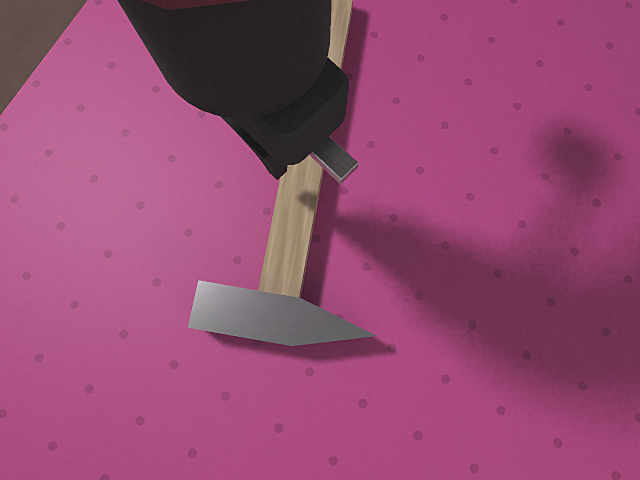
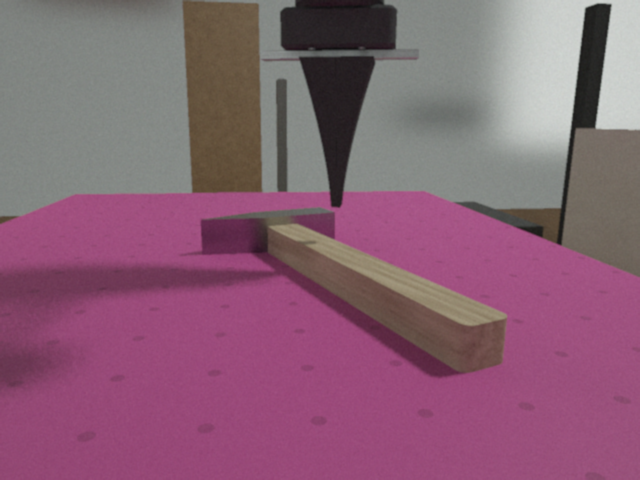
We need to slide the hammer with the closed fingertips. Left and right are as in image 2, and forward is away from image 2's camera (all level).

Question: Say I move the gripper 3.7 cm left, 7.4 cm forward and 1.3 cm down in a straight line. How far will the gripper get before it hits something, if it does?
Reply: All the way
